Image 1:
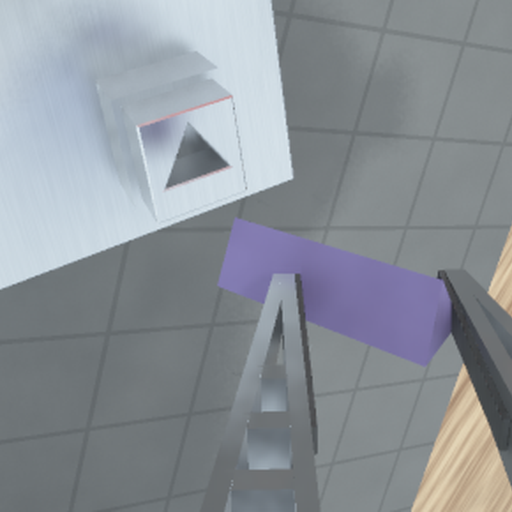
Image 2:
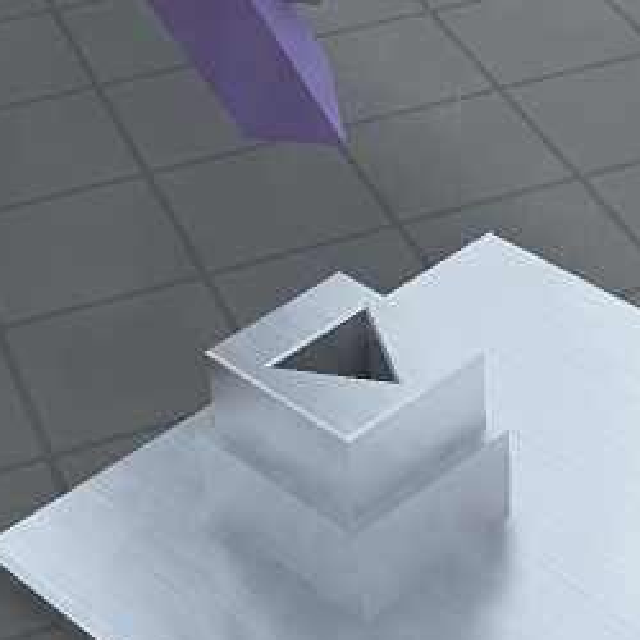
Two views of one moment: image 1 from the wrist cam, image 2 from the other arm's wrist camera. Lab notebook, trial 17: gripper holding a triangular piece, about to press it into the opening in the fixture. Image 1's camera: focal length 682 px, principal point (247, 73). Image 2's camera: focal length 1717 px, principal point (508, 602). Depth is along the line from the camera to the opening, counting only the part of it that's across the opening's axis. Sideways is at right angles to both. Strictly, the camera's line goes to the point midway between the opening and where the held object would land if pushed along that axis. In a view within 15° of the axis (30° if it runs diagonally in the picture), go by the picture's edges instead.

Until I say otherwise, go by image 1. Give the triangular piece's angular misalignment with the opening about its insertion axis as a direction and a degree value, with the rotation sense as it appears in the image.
clockwise 8 deg
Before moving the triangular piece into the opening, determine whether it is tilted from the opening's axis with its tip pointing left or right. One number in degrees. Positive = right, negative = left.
-26
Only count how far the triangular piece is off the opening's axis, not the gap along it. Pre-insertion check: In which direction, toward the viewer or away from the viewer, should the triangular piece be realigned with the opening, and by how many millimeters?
Toward the viewer, 3.9 mm
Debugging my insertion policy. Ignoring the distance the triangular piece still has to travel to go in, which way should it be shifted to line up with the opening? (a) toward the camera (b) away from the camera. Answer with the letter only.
a
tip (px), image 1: (237, 252)
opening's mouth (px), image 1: (195, 160)
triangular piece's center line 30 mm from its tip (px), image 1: (386, 303)
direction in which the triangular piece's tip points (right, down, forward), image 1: [-0.78, -0.11, 0.61]
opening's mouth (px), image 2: (343, 349)
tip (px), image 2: (306, 114)
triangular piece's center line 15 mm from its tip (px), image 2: (245, 23)
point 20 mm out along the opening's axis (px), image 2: (327, 200)
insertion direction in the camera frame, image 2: [0.02, 0.70, 0.71]
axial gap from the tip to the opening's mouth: 26.9 mm
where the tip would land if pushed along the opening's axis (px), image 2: (329, 318)
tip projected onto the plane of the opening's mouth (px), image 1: (186, 187)
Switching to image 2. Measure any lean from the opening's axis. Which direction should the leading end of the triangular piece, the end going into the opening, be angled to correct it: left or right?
left
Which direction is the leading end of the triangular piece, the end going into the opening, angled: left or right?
right
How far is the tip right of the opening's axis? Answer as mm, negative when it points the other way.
-1.3
